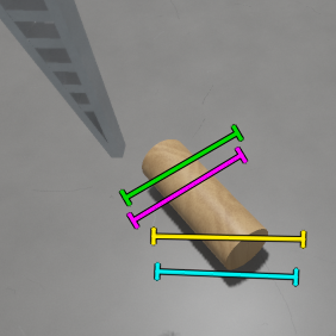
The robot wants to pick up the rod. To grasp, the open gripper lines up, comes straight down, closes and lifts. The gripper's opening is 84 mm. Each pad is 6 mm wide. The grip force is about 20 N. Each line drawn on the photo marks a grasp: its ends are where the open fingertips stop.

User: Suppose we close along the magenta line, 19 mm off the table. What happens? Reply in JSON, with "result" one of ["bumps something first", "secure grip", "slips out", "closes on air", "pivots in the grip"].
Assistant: {"result": "secure grip"}
